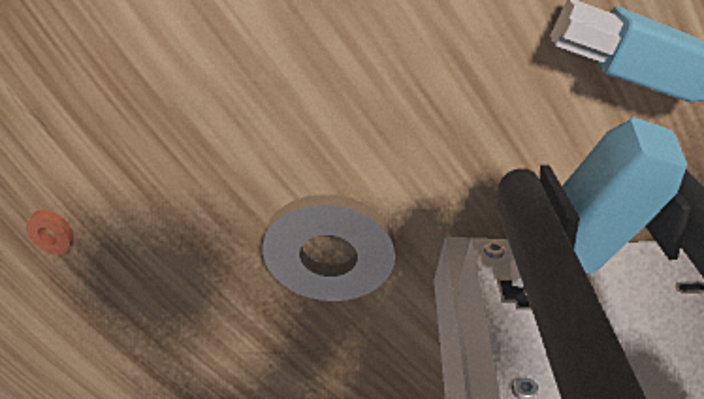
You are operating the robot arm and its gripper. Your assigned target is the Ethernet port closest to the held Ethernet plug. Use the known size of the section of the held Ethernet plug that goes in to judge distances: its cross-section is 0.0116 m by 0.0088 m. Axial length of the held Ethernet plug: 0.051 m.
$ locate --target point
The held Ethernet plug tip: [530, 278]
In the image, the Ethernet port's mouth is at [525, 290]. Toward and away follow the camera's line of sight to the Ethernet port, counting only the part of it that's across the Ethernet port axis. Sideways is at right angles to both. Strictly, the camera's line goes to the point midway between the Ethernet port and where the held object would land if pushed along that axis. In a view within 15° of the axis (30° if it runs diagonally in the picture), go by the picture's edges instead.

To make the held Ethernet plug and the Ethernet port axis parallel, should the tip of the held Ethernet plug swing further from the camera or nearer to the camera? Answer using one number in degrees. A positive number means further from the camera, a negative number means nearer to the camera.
-6
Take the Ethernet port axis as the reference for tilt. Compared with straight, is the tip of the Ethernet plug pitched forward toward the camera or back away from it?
The tip is pitched back away from the camera.
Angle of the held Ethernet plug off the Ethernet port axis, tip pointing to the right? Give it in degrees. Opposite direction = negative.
-18
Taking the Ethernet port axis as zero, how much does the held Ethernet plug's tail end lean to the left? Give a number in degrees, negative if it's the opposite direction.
-18
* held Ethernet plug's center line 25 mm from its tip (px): [589, 219]
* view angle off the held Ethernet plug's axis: 46 degrees
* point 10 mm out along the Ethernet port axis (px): [536, 262]
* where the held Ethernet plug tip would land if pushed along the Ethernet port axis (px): [526, 291]
